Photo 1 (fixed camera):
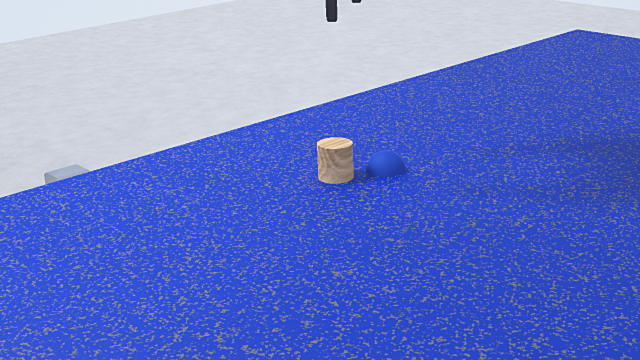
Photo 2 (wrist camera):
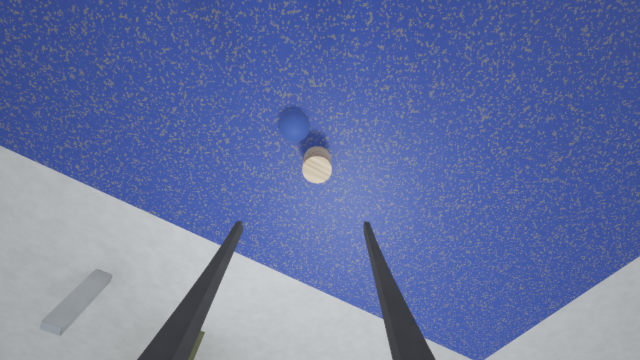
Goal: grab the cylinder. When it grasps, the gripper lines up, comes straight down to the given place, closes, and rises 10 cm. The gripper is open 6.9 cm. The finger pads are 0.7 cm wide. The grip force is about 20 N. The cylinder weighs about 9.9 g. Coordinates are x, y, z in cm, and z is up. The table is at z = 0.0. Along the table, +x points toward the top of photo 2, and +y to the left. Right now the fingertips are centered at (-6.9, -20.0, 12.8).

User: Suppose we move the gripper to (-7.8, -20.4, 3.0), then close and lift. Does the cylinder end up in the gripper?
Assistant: No.
